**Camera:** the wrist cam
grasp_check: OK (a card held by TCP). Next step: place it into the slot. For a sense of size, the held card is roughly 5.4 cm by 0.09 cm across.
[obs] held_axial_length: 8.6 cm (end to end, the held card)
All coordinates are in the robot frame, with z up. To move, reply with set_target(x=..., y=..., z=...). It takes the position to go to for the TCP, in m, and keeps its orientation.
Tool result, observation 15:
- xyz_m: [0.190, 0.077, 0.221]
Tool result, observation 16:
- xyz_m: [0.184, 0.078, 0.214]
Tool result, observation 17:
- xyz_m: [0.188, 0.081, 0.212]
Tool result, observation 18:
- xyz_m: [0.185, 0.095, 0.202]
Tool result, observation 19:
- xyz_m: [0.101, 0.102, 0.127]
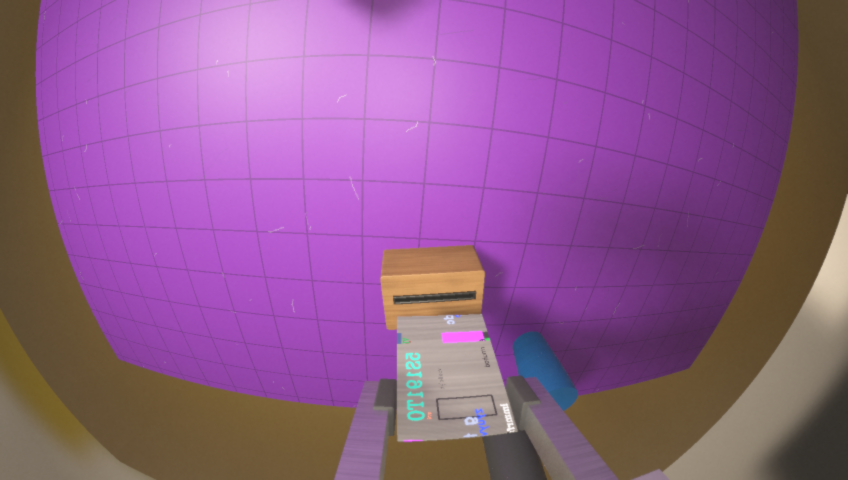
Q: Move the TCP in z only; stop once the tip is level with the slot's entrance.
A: set_target(x=0.101, y=0.102, z=0.099)

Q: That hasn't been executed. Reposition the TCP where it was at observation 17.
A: set_target(x=0.188, y=0.081, z=0.212)

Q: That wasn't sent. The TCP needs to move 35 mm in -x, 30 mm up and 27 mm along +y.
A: set_target(x=0.066, y=0.129, z=0.157)
